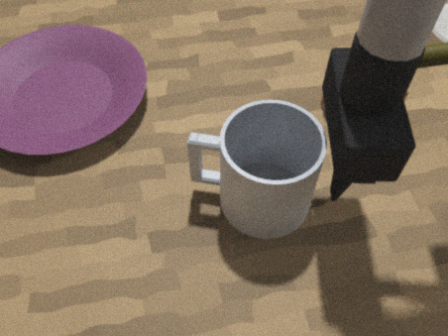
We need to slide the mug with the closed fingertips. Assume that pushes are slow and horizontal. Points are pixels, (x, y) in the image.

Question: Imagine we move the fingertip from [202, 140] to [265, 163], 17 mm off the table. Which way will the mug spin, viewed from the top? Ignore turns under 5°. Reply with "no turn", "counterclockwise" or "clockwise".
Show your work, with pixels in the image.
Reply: In the image, it goes mostly right.
The center of mass is at [261, 175]. Projected to the push's height, it's at [259, 188].
The push's line passes above the center of mass.
Pushing right, above the center of mass, turns it clockwise.
Answer: clockwise
